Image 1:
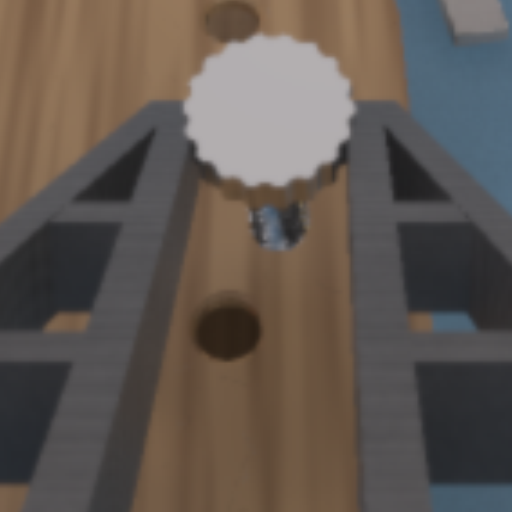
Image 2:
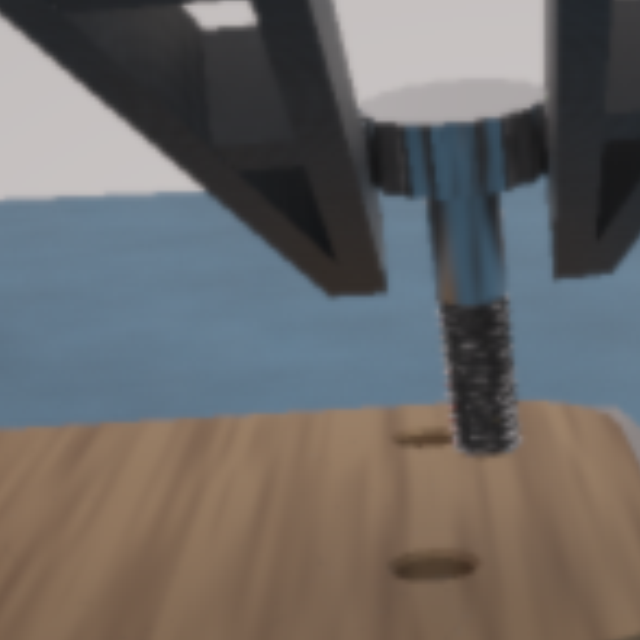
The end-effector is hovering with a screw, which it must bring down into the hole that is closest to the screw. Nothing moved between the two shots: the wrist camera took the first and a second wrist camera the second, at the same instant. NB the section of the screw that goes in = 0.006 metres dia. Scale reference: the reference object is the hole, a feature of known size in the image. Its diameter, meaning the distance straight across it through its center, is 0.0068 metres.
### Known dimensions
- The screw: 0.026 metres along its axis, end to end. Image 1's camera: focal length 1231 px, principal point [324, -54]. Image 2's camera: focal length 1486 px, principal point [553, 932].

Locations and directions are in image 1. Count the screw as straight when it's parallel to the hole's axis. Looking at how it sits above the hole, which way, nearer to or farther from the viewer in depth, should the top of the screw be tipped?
Away from the viewer

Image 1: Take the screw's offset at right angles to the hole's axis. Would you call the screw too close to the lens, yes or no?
No

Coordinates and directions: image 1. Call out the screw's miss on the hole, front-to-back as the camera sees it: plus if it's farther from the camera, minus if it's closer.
+7.2 mm

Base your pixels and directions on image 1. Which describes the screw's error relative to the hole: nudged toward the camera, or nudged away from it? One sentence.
It's nudged away from the camera.

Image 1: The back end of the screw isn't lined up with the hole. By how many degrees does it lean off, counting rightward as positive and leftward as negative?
-2.5°

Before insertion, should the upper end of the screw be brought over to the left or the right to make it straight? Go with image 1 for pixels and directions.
right

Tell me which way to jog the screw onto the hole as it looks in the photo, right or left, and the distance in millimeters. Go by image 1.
Left, 5.4 millimeters
